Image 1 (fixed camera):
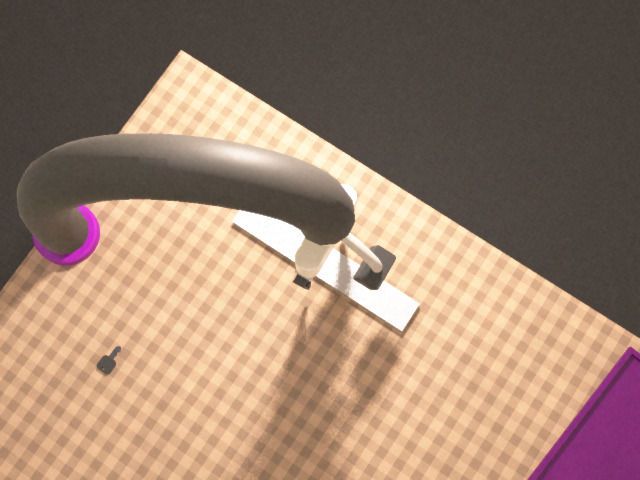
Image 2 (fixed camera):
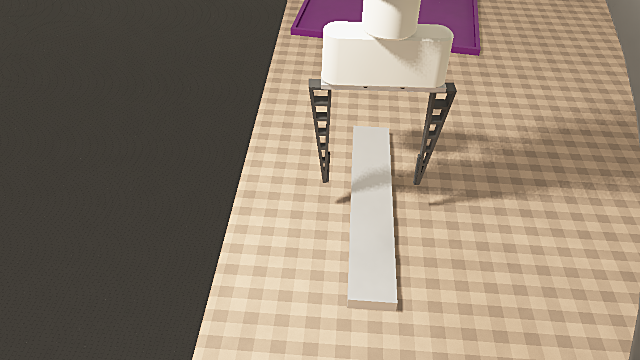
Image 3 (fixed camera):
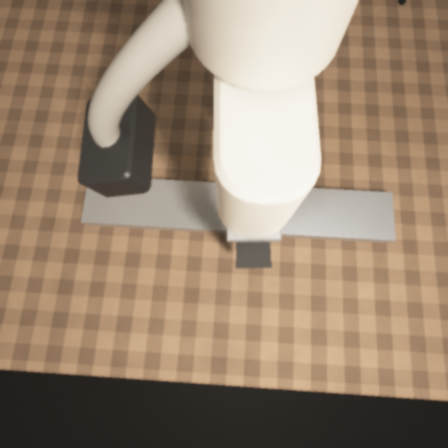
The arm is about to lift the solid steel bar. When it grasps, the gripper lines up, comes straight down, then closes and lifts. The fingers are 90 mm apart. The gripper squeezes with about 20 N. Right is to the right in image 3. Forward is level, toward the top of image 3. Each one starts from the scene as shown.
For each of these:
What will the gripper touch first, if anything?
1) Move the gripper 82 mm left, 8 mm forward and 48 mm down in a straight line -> The table
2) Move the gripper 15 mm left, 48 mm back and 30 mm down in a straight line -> The solid steel bar
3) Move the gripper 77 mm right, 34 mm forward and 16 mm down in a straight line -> Nothing
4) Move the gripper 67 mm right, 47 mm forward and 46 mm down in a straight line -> The solid steel bar
